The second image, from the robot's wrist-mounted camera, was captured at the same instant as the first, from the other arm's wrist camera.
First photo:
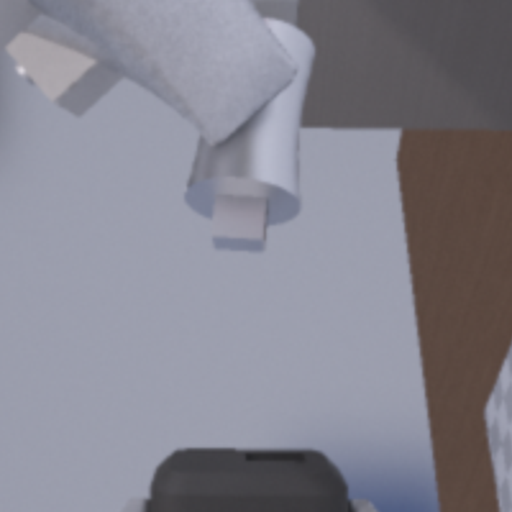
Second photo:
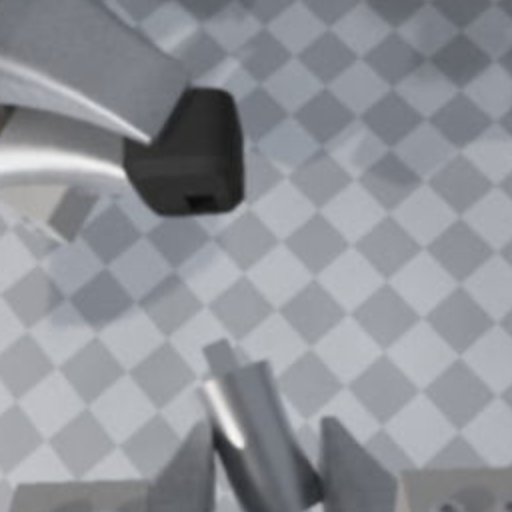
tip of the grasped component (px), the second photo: (214, 344)
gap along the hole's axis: 30 mm
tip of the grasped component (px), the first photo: (237, 244)
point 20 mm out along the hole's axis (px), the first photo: (277, 314)
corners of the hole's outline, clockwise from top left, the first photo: (244, 452), (303, 453), (306, 461), (245, 461)

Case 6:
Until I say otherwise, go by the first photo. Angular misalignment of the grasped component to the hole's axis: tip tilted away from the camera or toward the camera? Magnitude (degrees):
toward, 22°

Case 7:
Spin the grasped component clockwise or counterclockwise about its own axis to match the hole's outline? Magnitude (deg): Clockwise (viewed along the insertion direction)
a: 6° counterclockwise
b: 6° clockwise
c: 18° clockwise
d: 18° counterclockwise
a

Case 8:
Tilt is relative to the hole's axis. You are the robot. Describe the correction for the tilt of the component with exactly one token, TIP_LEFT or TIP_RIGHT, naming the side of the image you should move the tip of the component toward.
TIP_RIGHT

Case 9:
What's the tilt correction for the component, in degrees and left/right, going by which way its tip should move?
5° right
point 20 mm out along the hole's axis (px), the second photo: (203, 301)
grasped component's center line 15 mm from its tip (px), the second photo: (247, 422)
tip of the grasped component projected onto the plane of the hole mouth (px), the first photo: (235, 452)
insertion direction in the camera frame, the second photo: [-0.03, -0.96, 0.27]
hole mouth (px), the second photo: (202, 203)
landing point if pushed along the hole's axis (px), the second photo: (211, 191)
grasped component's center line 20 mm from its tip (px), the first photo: (251, 119)

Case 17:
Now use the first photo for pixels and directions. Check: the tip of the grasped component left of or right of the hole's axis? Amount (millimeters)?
left, 6 mm

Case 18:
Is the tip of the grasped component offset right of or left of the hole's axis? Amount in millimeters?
left, 6 mm

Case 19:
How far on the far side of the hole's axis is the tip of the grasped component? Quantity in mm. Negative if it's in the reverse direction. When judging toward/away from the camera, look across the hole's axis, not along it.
+3

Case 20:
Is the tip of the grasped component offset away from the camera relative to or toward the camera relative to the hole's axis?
away
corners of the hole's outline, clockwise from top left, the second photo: (183, 196), (213, 194), (219, 209), (190, 211)
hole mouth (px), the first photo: (275, 456)

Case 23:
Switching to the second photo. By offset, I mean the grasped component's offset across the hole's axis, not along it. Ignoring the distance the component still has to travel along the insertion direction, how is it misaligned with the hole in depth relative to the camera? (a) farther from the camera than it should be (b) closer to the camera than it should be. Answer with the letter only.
b

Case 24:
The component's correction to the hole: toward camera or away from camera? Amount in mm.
Away from camera, 6 mm.
